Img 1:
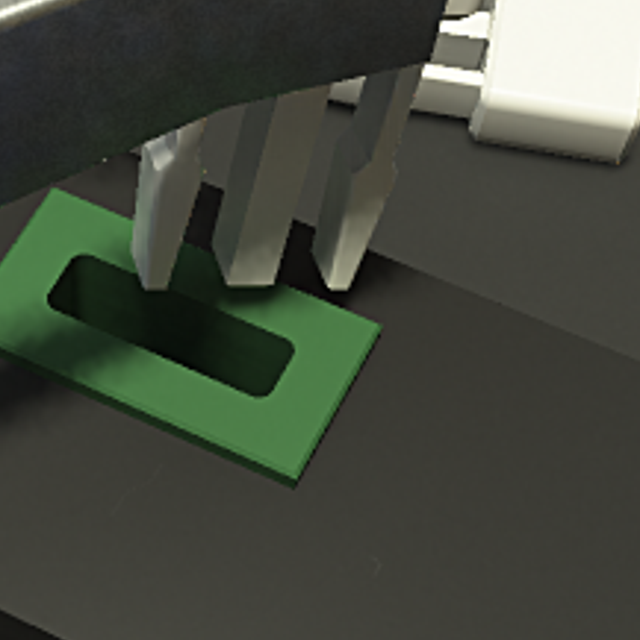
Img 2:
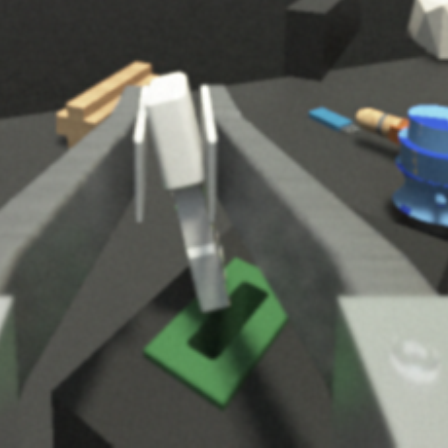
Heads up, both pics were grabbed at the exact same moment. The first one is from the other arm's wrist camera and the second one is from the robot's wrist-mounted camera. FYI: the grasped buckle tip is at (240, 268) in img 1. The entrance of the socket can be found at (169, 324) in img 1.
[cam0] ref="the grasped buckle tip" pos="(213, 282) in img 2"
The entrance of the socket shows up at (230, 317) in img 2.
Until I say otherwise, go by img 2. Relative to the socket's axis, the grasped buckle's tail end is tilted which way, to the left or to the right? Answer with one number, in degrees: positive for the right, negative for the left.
-15
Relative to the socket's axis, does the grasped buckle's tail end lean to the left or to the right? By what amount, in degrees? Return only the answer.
15 degrees left
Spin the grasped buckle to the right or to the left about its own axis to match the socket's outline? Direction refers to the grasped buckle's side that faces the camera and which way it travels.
Left
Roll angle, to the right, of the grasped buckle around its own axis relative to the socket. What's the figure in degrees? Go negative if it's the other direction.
38
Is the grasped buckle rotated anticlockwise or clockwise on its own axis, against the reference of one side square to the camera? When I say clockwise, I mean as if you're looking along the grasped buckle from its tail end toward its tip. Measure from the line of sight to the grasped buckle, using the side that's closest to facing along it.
Clockwise
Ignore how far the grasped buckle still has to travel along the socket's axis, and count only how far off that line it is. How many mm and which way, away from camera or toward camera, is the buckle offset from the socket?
6.8 mm away from the camera.
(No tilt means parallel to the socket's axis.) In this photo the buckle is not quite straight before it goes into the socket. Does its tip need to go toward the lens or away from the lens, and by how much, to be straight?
Away from the lens, 9°
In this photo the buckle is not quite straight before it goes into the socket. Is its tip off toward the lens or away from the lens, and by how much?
Toward the lens, 9°
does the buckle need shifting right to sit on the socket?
yes
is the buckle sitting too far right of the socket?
no
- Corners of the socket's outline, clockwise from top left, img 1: (77, 249), (300, 344), (266, 402), (40, 304)
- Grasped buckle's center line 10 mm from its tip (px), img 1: (266, 174)
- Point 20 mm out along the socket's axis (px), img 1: (185, 175)
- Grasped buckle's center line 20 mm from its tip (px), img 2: (192, 197)
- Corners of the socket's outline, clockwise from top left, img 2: (243, 279), (271, 293), (214, 363), (184, 344)
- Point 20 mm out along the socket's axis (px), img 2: (231, 233)
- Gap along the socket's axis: 2.6 mm
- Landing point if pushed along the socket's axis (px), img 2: (213, 292)
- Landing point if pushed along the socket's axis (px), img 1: (237, 286)
